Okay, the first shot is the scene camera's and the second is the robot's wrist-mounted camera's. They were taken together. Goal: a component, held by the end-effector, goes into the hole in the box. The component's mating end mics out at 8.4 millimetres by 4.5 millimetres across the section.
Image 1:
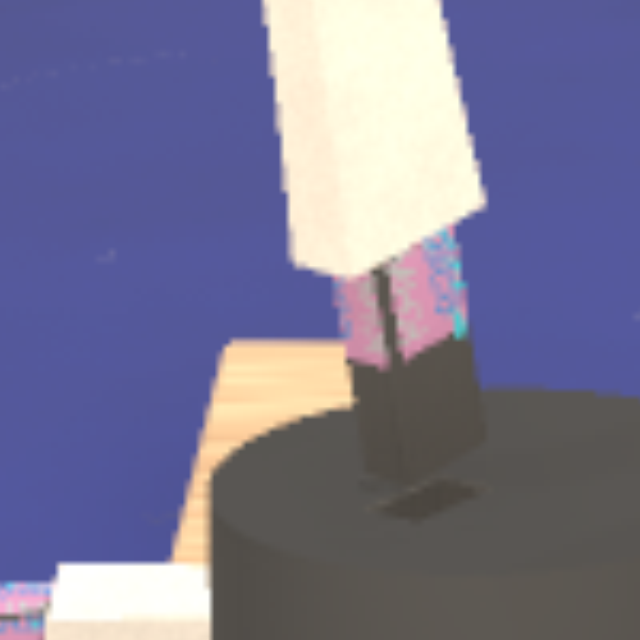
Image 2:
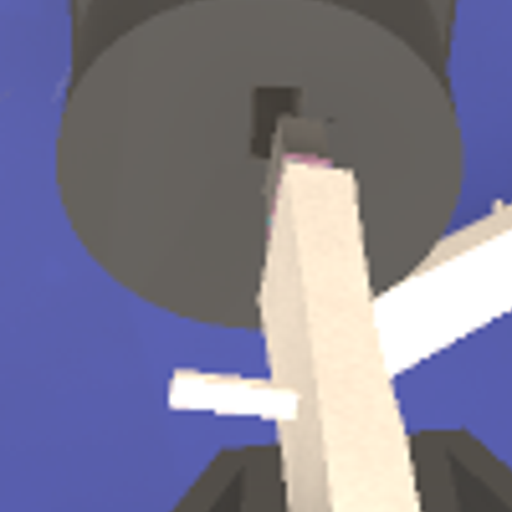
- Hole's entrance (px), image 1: (429, 497)
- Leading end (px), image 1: (427, 459)
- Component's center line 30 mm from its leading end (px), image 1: (367, 97)
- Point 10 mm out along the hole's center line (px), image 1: (427, 370)
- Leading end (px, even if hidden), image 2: (293, 154)
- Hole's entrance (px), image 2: (276, 124)
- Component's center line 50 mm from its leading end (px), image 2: (334, 433)
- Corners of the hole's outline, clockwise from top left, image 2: (254, 87), (301, 89), (296, 160), (251, 158)
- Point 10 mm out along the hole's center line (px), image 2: (276, 180)
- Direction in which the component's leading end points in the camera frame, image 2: [-0.10, -0.43, 0.90]
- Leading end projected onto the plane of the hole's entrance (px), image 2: (292, 143)
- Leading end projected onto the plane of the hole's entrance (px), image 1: (427, 485)
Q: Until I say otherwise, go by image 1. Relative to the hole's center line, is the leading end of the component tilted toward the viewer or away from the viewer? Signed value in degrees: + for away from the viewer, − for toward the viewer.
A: 7
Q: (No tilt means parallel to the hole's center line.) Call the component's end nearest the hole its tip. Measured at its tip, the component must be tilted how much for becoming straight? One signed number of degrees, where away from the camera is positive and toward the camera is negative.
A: -7°
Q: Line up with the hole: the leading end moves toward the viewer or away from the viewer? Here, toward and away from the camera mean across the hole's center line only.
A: Toward
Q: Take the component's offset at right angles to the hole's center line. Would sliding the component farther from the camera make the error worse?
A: Yes
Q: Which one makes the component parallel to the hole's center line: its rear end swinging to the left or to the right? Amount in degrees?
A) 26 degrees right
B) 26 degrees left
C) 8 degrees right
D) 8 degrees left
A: C
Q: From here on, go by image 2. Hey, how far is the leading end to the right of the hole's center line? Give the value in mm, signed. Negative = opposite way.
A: 1.7
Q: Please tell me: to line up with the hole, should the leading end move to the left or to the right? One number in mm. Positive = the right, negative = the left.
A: -1.7
